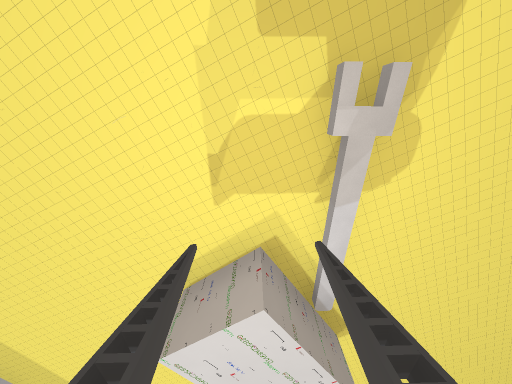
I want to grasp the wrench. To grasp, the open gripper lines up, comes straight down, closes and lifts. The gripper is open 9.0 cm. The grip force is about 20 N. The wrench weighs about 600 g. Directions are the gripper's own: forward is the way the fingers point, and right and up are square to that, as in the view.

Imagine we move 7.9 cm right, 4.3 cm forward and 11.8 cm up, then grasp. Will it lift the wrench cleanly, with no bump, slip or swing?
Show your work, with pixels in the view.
Open fingertips: [299, 73] and [424, 70]
Their height above the table: 0.6 cm
Way in: clear.
The fingers overlap it by 0.7 cm from their tips.
Width at the pads: 4.6 cm
Once gripped, the pads press on it head-on.
Weight: about 600 g
Center of mass: [342, 207], 11.0 cm horizontally from the middle of where it's gripped
That's more twist than the pads can resist.
Answer: No.
